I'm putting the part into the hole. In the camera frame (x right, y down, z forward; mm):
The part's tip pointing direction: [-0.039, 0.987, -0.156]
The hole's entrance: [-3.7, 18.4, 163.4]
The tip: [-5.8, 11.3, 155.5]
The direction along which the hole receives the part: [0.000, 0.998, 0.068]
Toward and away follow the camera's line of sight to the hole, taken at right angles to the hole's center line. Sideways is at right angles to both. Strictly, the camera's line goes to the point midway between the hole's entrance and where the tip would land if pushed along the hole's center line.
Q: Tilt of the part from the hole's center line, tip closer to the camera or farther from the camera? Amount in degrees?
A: closer, 12.8°

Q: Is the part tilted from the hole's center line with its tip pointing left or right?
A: left

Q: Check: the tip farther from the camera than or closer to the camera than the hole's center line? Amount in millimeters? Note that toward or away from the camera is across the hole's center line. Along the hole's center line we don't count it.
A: closer, 7 mm

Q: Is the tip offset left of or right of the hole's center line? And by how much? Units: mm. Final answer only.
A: left, 2 mm
